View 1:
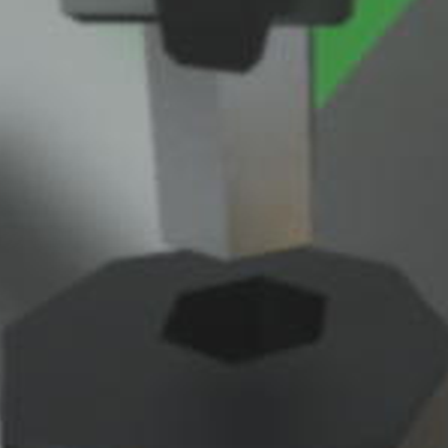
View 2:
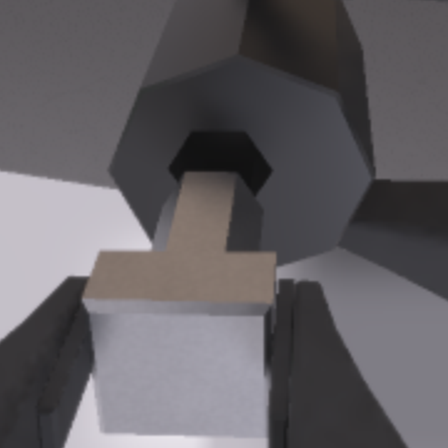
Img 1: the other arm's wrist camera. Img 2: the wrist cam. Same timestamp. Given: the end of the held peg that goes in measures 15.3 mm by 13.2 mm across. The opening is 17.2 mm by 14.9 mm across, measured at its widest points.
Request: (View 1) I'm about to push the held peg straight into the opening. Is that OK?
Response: Yes. It's lined up and straight, so push it straight in.
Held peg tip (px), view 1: (242, 228)
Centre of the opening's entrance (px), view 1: (246, 316)
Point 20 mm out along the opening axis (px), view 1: (237, 116)
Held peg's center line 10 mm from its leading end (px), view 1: (237, 125)
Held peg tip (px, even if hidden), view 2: (213, 206)
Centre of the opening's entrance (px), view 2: (220, 170)
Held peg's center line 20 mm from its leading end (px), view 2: (194, 306)
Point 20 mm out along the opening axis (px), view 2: (203, 256)
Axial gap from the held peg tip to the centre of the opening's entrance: 9.2 mm
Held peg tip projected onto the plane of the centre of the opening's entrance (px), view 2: (220, 170)
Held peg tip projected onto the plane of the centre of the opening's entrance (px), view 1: (246, 316)
